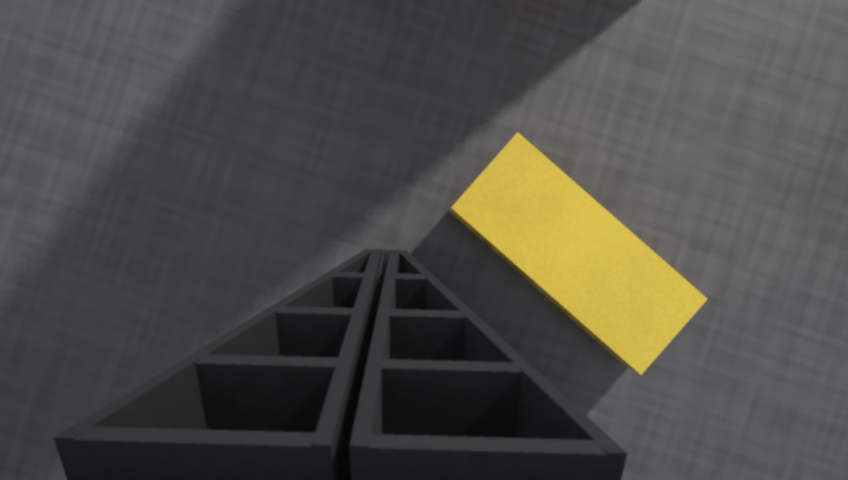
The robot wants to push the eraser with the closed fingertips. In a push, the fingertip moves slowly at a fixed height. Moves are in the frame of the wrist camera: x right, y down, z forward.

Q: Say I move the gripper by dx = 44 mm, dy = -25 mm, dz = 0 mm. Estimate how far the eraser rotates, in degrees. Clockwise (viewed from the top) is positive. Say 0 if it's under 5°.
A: 48

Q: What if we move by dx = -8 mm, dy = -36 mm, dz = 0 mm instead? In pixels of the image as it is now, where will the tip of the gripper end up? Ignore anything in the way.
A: (347, 117)

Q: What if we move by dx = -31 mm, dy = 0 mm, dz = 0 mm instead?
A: (241, 285)

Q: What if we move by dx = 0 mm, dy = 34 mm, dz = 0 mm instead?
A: (386, 441)

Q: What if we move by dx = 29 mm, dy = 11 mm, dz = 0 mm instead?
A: (519, 334)

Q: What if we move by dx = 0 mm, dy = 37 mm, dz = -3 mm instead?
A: (385, 459)
